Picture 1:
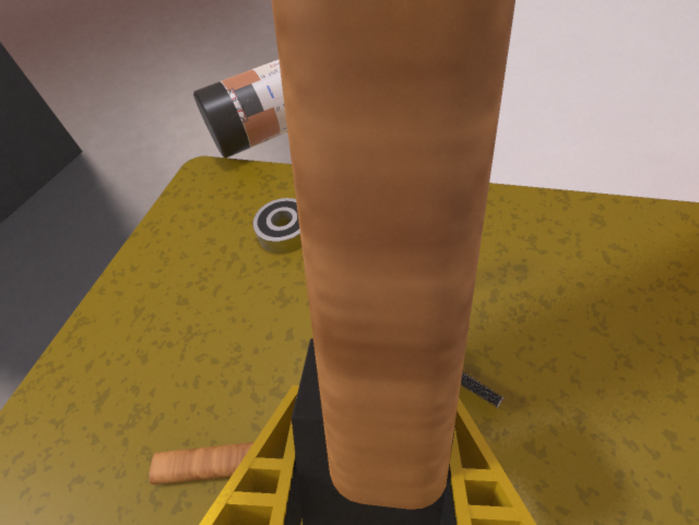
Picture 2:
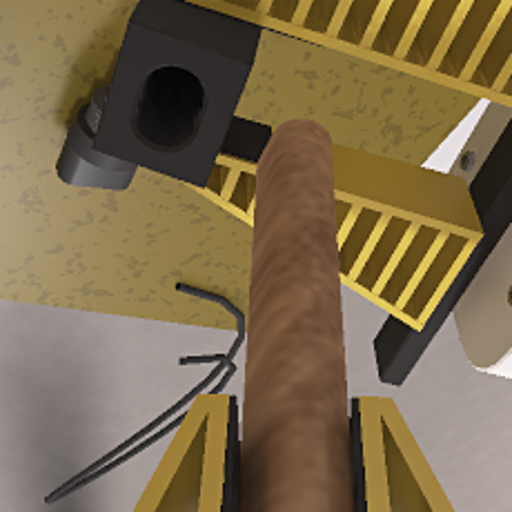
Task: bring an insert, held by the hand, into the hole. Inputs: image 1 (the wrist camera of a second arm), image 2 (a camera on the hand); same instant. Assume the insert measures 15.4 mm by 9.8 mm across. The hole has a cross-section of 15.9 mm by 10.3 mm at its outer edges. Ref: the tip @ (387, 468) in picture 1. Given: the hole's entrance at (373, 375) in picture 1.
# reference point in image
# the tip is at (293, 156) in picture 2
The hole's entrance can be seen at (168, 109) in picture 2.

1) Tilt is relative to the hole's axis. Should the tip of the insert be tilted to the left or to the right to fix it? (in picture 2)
The tip should be tilted to the right.
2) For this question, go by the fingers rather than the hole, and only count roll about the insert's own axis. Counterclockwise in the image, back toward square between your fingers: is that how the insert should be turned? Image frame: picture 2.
Yes
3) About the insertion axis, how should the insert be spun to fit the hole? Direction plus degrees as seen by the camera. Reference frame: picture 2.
CCW 4°
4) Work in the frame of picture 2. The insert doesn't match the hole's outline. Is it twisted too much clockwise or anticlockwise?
clockwise
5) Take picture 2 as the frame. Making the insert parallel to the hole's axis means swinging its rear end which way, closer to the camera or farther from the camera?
closer
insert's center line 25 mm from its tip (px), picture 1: (388, 324)
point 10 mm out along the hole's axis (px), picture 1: (374, 330)
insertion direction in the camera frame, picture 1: [0.01, 0.88, 0.47]
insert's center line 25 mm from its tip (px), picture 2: (293, 261)
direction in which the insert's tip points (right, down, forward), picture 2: [0.05, -0.59, 0.81]
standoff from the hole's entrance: 4 mm
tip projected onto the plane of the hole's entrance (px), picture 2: (295, 143)
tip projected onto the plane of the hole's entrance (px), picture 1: (386, 487)
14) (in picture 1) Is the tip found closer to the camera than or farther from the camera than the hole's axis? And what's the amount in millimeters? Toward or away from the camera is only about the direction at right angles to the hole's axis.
22 mm closer
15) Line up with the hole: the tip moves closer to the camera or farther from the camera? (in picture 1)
farther
